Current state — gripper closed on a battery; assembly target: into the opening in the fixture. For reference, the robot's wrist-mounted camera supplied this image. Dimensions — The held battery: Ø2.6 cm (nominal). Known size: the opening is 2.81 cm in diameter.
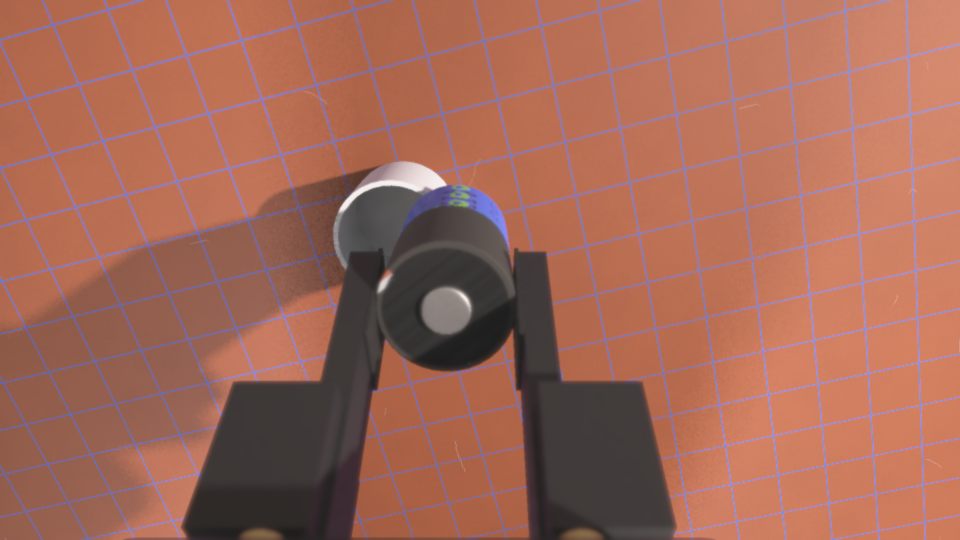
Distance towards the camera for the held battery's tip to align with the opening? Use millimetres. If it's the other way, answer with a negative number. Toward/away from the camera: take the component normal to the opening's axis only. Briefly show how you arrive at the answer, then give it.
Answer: Tip at (455, 234), opening at (392, 238)
Gap along the axis ≈ 1.7 mm
Pushed straight in, it lands at (455, 232)
Its miss has a component of 23.7 px towards the camera
Scale that way ≈ 3.71 px/mm
Offset = 23.7 / 3.71 = 6.4 mm
Final answer: -6.4
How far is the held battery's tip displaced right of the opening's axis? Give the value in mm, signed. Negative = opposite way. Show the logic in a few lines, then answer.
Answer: Tip at (455, 234), opening at (392, 238)
Gap along the axis ≈ 1.7 mm
Pushed straight in, it lands at (455, 232)
Its miss has a component of 59.1 px right
Scale that way ≈ 3.89 px/mm
Offset = 59.1 / 3.89 = 15.2 mm
Final answer: 15.2
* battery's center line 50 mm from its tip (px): (446, 309)
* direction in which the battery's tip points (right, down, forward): [0.00, -0.32, 0.95]
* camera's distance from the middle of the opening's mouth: 17.2 cm
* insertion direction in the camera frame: [0.00, -0.32, 0.95]
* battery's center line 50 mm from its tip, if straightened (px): (446, 309)
